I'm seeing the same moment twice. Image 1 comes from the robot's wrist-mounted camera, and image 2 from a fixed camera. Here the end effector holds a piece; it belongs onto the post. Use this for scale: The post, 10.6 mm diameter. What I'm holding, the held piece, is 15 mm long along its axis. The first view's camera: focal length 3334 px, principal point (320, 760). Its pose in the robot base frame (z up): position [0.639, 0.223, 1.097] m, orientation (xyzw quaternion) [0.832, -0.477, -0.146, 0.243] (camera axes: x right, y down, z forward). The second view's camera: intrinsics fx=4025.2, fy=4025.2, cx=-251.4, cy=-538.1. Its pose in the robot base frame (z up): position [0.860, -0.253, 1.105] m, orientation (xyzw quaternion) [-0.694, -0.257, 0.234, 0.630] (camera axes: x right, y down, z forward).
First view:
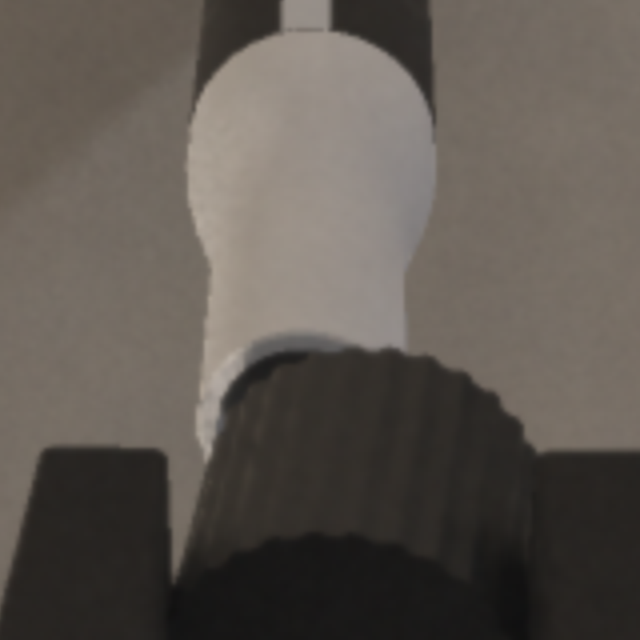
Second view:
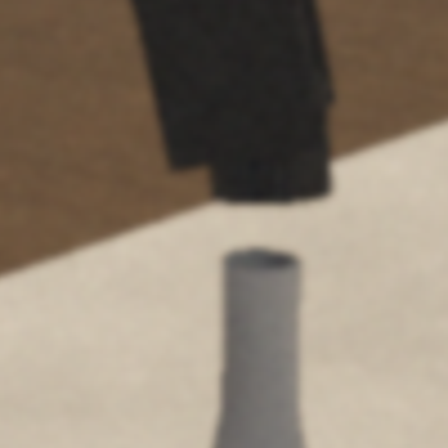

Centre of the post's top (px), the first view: (302, 427)
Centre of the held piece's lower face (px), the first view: (375, 493)
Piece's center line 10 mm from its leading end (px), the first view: (352, 613)
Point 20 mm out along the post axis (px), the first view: (295, 631)
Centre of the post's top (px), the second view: (261, 258)
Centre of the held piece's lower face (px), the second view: (272, 196)
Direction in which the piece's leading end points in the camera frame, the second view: [0.06, 1.00, -0.02]
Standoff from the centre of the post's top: 9.5 mm
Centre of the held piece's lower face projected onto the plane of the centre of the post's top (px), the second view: (271, 266)
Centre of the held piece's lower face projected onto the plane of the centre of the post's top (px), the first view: (375, 402)
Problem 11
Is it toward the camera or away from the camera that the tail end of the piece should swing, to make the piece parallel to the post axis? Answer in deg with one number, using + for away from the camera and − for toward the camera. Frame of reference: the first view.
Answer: -4.7
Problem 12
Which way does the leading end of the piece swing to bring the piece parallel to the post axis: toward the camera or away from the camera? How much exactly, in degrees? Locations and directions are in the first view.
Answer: 4.7 degrees away
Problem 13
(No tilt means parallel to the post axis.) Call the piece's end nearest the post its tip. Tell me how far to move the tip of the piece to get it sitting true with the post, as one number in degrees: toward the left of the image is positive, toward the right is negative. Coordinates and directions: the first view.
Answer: 6.1°
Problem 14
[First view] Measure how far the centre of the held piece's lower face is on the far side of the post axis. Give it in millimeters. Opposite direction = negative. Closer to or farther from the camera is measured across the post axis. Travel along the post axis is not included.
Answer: -1.5
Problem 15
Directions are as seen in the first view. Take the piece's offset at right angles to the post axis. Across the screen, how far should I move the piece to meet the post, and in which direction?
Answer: 3.6 mm to the left
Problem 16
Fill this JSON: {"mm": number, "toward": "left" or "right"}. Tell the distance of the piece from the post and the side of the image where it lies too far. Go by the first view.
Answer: {"mm": 3.6, "toward": "right"}
